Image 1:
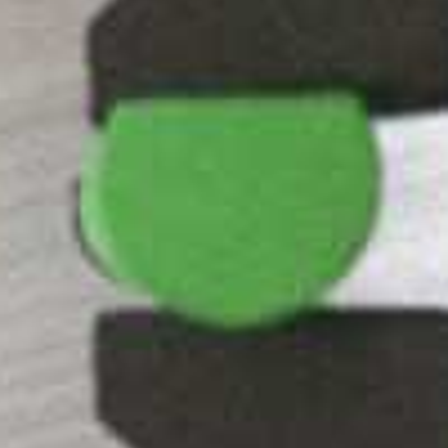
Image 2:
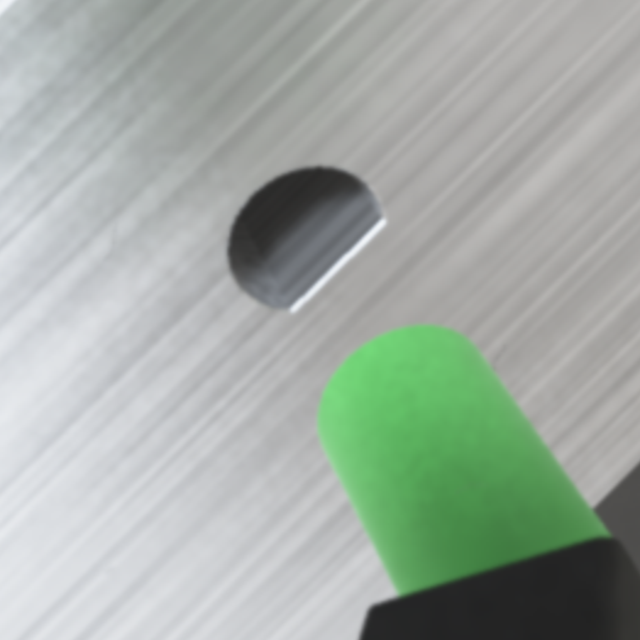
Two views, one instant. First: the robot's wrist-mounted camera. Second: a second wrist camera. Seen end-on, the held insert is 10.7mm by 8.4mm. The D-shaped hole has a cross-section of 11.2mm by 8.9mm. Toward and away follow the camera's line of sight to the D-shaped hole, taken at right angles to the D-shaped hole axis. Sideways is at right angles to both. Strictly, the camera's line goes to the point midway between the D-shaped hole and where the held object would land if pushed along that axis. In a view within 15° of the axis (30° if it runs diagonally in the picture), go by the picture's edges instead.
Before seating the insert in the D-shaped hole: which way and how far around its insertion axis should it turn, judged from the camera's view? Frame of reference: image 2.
counterclockwise 13°

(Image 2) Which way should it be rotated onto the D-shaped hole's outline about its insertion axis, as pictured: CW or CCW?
CCW
